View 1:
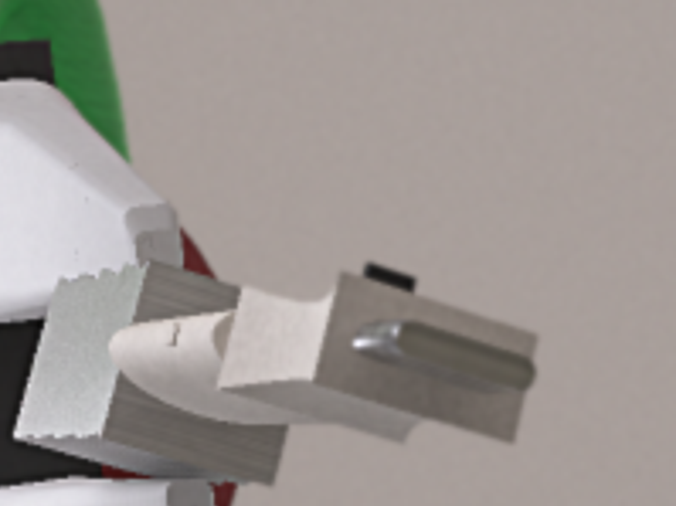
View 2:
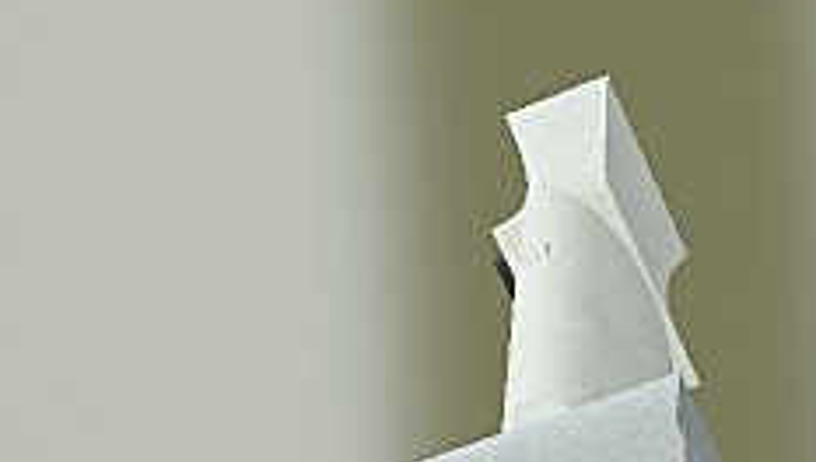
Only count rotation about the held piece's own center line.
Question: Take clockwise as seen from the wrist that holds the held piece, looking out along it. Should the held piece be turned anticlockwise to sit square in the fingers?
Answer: no
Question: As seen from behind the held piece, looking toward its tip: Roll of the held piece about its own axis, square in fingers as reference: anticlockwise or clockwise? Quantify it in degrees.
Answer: anticlockwise, 23°
